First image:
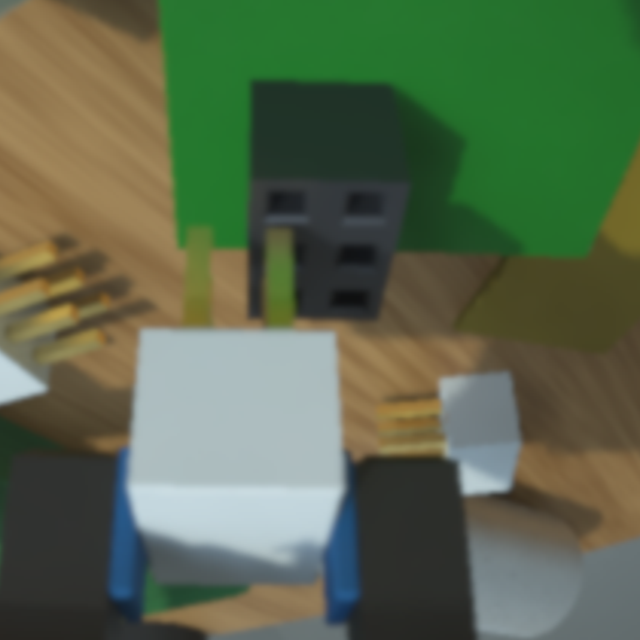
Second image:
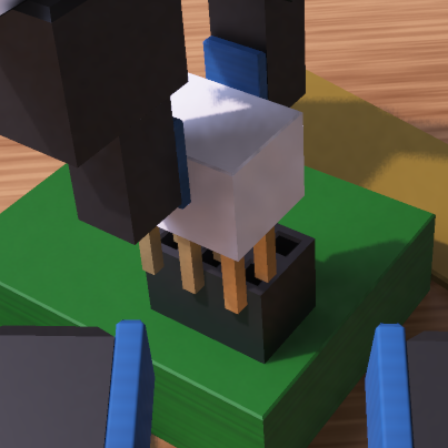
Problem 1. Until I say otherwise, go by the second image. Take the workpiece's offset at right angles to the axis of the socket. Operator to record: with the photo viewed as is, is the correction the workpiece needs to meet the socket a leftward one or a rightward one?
Rightward
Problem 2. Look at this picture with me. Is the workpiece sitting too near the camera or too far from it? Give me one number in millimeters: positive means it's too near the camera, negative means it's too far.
+9 mm
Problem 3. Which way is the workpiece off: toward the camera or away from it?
Toward the camera, 9 mm.
